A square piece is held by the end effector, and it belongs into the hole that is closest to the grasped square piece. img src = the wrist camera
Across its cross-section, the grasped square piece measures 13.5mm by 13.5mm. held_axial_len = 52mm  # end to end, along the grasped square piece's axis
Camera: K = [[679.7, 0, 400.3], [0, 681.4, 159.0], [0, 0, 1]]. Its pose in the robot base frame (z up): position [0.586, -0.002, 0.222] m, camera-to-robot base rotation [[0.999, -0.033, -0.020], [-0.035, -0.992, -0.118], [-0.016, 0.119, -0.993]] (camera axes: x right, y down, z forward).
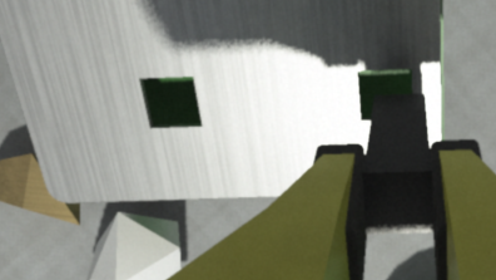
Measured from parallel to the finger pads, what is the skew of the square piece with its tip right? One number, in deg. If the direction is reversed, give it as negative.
+0.2
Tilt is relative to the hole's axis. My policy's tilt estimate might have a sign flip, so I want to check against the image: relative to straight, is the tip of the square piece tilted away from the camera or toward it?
The tip is tilted away from the camera.
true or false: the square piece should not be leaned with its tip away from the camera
true
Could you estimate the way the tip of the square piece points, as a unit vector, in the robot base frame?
[0.00, 0.26, -0.96]
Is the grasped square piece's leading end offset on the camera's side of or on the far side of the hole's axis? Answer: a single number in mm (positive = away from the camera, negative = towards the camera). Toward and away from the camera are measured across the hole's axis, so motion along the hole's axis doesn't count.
+2.9
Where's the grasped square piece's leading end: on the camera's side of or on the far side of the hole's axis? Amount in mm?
2.9 mm to the far side
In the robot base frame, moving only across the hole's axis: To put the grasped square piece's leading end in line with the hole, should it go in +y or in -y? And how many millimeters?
3.0 mm +y
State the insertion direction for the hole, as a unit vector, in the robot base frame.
[0.00, 0.34, -0.94]
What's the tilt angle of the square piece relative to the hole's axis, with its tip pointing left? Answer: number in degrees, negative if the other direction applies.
-0.5
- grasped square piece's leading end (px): [400, 118]
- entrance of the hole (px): [385, 95]
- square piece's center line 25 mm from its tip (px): [399, 152]
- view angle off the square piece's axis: 18.7°
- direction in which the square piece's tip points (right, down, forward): [0.01, -0.38, 0.93]
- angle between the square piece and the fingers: 5.7°
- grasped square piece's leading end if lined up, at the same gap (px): [384, 107]
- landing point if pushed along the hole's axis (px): [400, 105]
